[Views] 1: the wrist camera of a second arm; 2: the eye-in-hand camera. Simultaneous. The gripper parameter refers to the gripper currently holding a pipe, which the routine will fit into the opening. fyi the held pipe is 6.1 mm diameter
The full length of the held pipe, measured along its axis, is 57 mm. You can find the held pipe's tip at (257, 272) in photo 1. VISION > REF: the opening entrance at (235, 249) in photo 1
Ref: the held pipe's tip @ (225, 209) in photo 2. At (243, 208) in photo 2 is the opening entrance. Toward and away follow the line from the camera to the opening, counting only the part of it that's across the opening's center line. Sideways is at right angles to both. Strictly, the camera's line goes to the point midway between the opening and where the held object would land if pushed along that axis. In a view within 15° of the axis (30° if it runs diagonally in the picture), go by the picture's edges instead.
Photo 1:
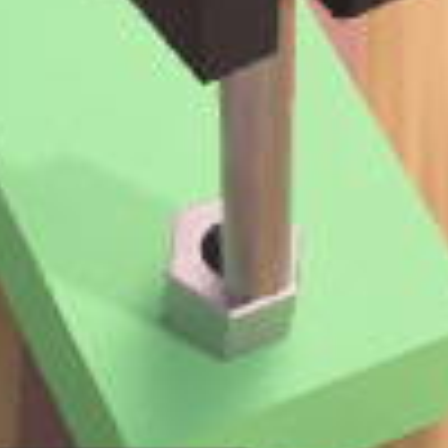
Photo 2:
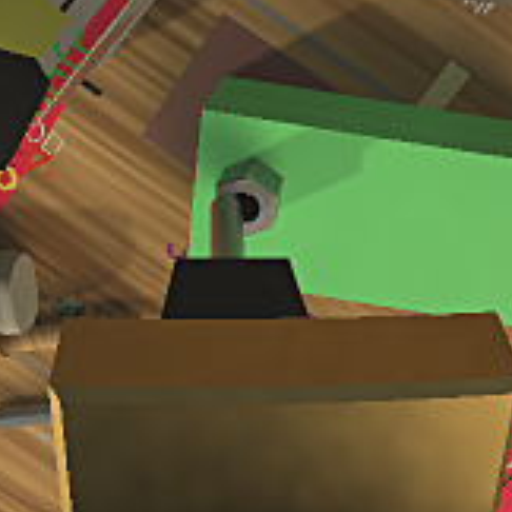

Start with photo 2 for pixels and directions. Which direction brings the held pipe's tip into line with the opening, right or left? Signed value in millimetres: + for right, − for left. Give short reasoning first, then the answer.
Tip at (225, 209), opening at (243, 208)
Gap along the axis ≈ 0.7 mm
Pushed straight in, it lands at (226, 207)
Its miss has a component of 15.7 px left
Scale that way ≈ 5.32 px/mm
Offset = 15.7 / 5.32 = 3.0 mm
=> 3.0
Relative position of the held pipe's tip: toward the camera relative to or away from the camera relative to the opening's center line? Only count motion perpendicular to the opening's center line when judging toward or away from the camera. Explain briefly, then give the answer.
Photo 2: tip at (225, 209), opening at (243, 208)
Photo 1: tip at (257, 272), opening at (235, 249)
Let g be the gap along the axis, d the offset away from photo 2's camera, and s the offset to the right in photo 2
s ≈ -3.0 mm
In photo 2 it looks 1.5 mm out along the axis: 0.46 g + 0.89 d + 0.02 s = 1.5
In photo 1 it looks 2.1 mm across the axis (right is positive): 0.95 d - 0.3 s = 2.1
Solving: g = 0.9 mm, d = 1.3 mm
=> away
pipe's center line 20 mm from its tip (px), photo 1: (256, 112)
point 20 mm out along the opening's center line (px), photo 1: (255, 126)
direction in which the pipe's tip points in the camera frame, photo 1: [0.07, 0.60, 0.80]
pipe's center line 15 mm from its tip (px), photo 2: (227, 247)
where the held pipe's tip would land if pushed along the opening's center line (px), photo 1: (256, 276)
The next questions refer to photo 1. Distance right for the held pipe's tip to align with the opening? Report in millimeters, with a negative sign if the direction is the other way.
-2.2
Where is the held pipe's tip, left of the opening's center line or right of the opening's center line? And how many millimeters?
right, 2.2 mm
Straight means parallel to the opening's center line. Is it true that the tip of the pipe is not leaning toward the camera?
No
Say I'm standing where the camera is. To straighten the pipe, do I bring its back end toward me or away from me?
Toward
